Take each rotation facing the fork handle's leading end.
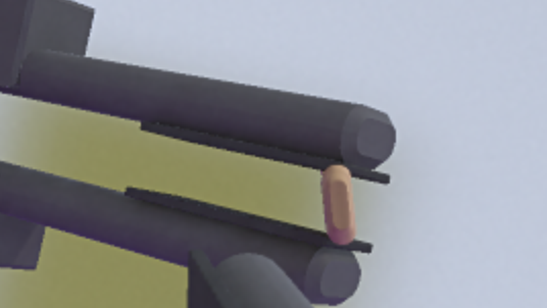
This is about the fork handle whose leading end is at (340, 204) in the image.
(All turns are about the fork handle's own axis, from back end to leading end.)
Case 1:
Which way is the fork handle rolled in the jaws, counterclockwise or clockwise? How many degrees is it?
counterclockwise, 20°
